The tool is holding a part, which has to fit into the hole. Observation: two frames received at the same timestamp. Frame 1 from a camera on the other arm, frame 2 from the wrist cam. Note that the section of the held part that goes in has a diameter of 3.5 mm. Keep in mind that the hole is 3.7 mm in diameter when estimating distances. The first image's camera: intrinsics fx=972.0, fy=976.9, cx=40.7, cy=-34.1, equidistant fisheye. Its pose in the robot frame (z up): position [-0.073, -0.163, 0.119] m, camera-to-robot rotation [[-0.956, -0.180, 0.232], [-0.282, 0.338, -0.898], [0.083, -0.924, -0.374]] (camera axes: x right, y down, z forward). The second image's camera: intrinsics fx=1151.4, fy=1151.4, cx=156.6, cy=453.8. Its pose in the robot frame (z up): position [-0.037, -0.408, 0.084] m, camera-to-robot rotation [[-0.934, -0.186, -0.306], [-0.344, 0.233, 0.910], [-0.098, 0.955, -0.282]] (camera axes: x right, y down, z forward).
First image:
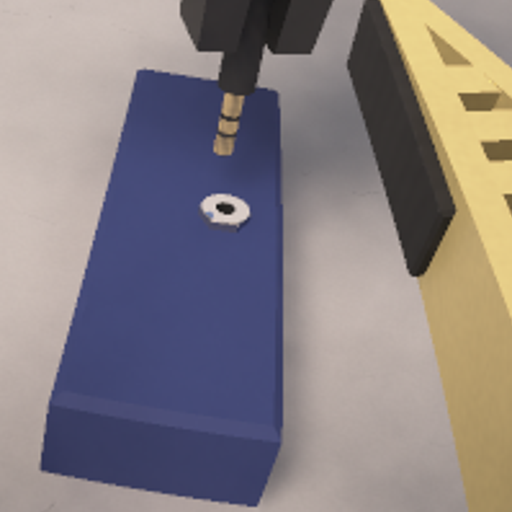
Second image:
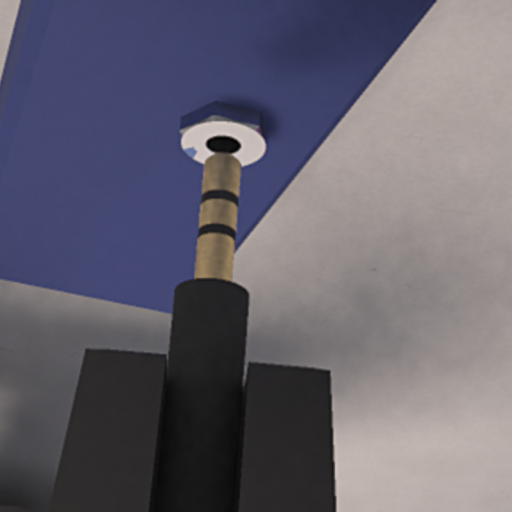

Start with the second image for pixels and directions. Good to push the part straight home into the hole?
Not yet. Move the part 8.2 mm farther from the camera. Then push it straight in.
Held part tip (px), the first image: (222, 152)
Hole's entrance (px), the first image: (225, 208)
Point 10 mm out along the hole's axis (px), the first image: (235, 162)
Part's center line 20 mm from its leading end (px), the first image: (242, 56)
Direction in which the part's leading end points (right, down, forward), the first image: [-0.09, 0.92, 0.37]
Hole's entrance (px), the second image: (223, 144)
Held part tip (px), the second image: (223, 159)
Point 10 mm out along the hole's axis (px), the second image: (215, 231)
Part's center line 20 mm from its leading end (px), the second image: (206, 355)
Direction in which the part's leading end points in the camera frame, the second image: [0.09, -0.96, 0.28]
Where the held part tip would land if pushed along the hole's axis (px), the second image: (228, 99)
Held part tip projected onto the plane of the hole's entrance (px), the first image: (216, 182)
